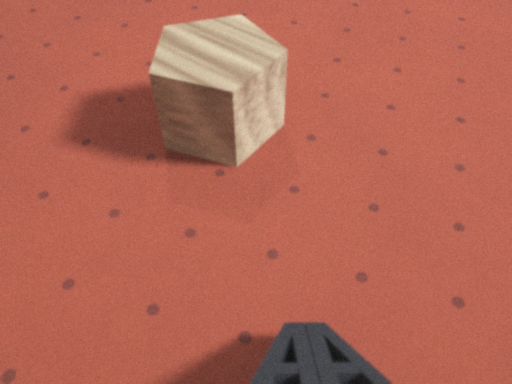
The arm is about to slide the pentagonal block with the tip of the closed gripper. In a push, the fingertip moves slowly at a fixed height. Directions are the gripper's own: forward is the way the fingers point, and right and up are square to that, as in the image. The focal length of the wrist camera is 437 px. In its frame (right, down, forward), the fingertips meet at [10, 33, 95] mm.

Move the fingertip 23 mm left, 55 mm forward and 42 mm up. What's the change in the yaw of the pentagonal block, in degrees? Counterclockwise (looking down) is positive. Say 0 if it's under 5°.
0
